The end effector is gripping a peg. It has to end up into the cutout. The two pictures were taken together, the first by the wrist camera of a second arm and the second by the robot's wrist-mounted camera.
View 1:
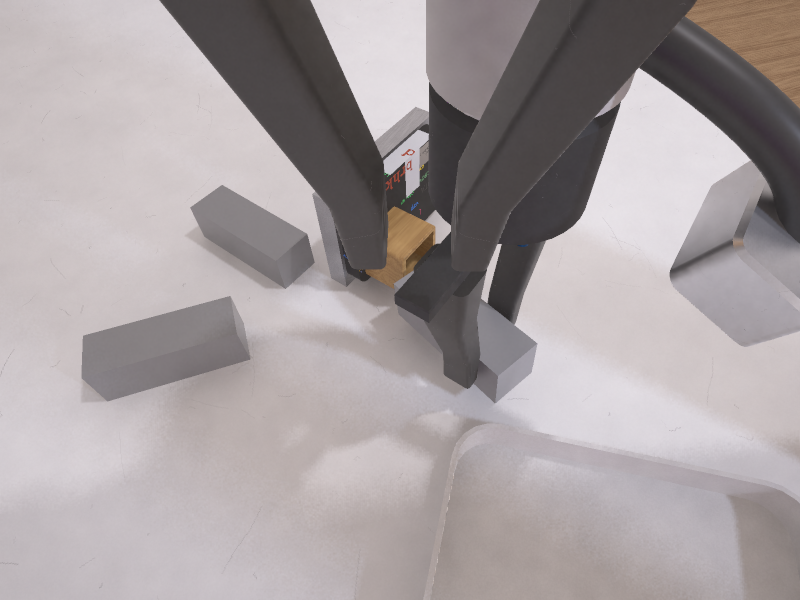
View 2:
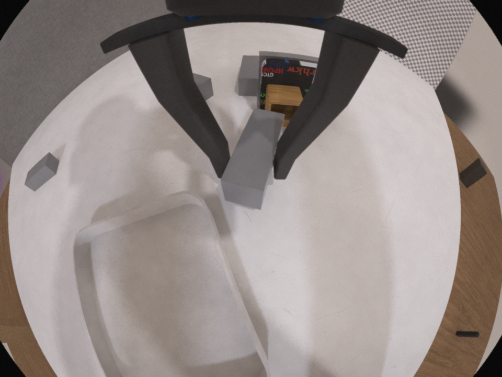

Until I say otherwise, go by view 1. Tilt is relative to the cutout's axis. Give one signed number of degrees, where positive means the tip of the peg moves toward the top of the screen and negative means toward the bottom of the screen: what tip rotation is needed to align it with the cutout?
-10
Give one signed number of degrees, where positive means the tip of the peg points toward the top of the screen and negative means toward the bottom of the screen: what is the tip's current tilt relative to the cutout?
10
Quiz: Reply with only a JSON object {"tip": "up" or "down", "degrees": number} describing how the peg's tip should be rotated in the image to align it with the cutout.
{"tip": "down", "degrees": 10}
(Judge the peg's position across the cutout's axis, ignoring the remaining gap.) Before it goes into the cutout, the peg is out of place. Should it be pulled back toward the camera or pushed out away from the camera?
Pushed out
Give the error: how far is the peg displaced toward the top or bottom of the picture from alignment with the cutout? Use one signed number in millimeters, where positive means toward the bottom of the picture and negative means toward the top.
+15.1 mm
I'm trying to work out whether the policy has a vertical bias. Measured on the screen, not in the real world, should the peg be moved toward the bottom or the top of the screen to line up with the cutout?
Top
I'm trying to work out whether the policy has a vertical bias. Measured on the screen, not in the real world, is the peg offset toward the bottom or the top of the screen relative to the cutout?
Bottom
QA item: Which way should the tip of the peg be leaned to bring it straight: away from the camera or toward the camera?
The tip should be leaned 12° toward the camera.
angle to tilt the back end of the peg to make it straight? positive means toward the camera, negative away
-12°
